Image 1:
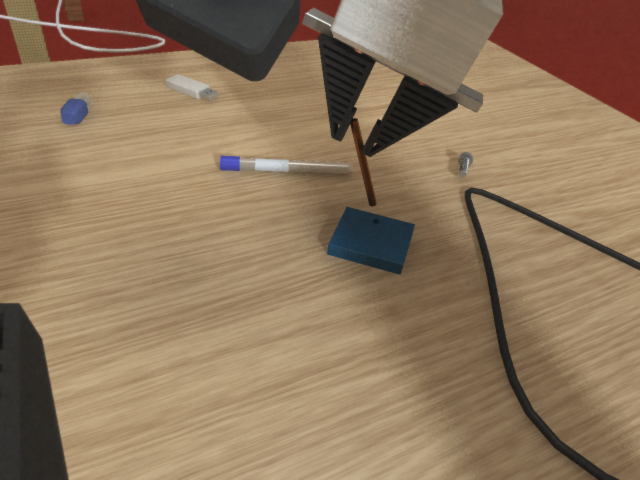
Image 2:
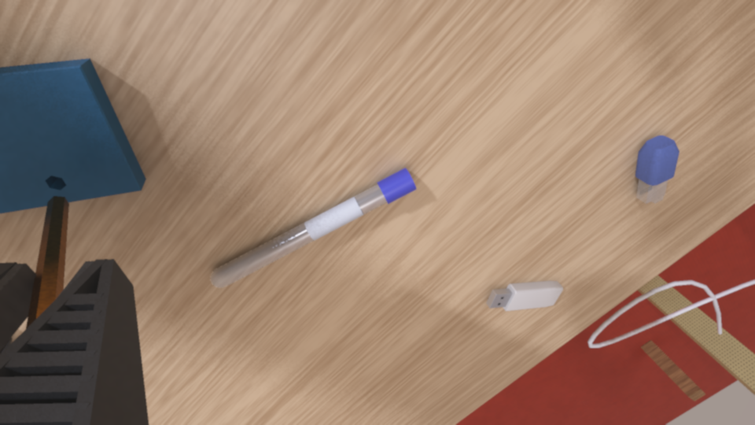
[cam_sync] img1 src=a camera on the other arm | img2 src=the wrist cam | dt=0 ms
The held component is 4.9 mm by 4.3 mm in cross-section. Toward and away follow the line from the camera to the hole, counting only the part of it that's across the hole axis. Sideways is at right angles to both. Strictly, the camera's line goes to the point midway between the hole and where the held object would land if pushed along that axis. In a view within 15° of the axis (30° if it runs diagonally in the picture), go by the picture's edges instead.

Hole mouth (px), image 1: [376, 221]
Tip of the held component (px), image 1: [373, 204]
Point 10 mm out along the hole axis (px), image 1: [378, 208]
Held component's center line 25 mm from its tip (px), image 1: [365, 171]
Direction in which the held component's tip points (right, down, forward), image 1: [0.25, 0.75, 0.61]
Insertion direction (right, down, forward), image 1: [-0.09, 0.76, 0.65]
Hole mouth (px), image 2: [55, 183]
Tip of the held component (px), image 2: [58, 202]
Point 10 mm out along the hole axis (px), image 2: [42, 200]
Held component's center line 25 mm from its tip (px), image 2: [53, 241]
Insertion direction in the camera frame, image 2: [-0.27, -0.56, 0.78]
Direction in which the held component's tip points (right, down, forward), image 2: [-0.56, -0.41, 0.72]
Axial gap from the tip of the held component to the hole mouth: 11.3 mm
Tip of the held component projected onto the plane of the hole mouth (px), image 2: [72, 183]
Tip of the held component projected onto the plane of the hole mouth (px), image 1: [370, 218]
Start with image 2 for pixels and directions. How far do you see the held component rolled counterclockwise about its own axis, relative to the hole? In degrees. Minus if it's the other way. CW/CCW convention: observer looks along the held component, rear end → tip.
1
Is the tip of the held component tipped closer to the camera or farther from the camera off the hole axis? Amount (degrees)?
17° farther
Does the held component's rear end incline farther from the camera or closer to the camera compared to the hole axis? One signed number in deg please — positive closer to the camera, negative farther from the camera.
17
